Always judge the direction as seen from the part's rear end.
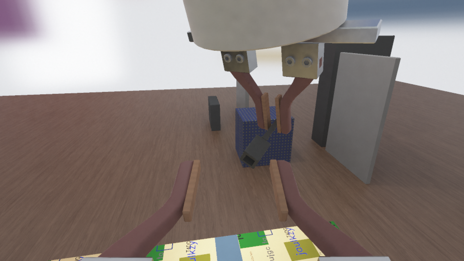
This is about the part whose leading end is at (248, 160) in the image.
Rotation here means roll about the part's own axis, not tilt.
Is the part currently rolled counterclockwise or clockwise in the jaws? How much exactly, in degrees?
29.6° counterclockwise
